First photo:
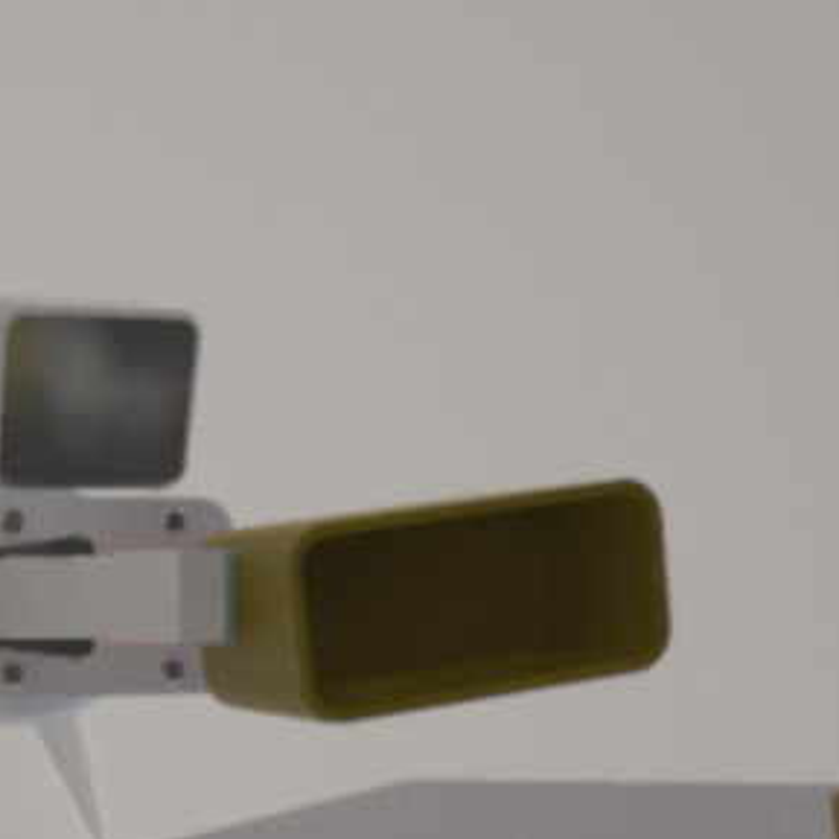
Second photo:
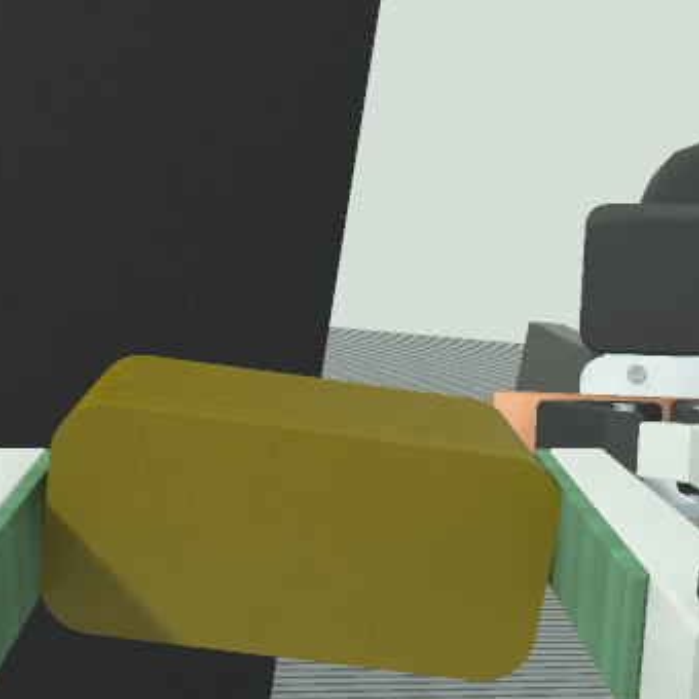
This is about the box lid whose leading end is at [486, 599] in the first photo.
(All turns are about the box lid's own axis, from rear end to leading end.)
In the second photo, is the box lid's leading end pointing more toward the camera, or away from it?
away

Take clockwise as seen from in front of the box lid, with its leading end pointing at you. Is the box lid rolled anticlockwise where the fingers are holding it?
yes

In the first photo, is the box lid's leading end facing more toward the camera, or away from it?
toward
